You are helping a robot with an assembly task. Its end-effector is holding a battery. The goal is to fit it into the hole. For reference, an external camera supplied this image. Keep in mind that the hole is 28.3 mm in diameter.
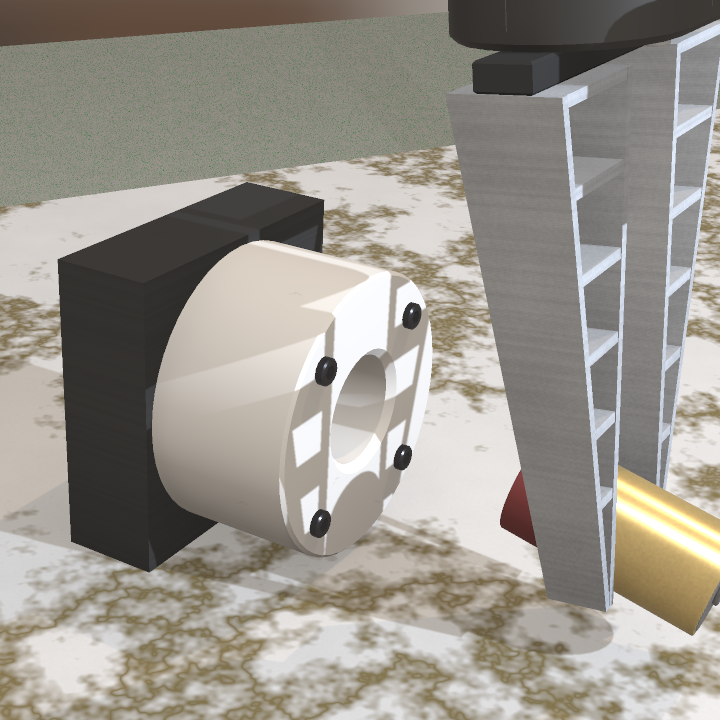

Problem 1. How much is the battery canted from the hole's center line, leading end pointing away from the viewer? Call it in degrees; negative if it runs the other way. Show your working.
If it were straight, the battery would be seen about 71° from end-on
It's seen about 79° from end-on
Its tail end leans 79 - 71 = 8° away from the viewer, so its leading end points toward the viewer
Answer: -8
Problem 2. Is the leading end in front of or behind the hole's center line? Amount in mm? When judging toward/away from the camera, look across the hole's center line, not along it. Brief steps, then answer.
Leading end at (527, 478), hole at (364, 411)
Gap along the axis ≈ 44.5 mm
Pushed straight in, it lands at (364, 428)
Its miss has a component of 4.8 px away from the viewer
Scale that way ≈ 1.75 px/mm
Offset = 4.8 / 1.75 = 2.7 mm
Answer: behind, 2.7 mm
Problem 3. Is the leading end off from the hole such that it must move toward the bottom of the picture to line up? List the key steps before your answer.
Leading end at (527, 478), hole at (364, 411)
Gap along the axis ≈ 44.5 mm
Pushed straight in, it lands at (364, 428)
Its miss has a component of 15.9 px toward the bottom of the picture
Scale that way ≈ 4.02 px/mm
Offset = 15.9 / 4.02 = 4.0 mm
Answer: no
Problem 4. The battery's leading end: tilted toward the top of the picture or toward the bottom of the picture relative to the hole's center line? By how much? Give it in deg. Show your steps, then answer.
Leading end at (527, 478)
30 mm back along its center line: (641, 541)
If it were straight, that would be at (648, 516)
The difference has a component of 26.6 px toward the bottom of the picture
At about 4.41 px/mm, that's 26.6 / 4.41 = 6.0 mm
Its tail end leans asin(6.0 / 30) = 12° that way, so its leading end points toward the top of the picture
Answer: up, 12°
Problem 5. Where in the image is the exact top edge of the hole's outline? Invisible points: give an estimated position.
(381, 357)
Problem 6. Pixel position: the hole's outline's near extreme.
(340, 403)
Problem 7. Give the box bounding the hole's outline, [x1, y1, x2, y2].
[334, 356, 392, 466]
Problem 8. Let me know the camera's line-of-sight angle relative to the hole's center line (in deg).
64°
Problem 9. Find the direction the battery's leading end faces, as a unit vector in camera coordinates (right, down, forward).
[-0.83, -0.45, 0.33]
